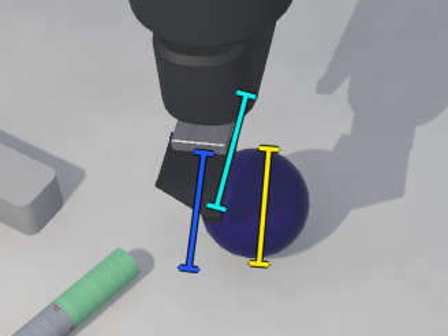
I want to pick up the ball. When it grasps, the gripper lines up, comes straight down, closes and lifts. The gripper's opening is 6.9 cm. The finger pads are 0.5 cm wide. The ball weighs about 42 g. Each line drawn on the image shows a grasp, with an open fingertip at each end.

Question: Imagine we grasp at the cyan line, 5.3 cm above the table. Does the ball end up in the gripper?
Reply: No.
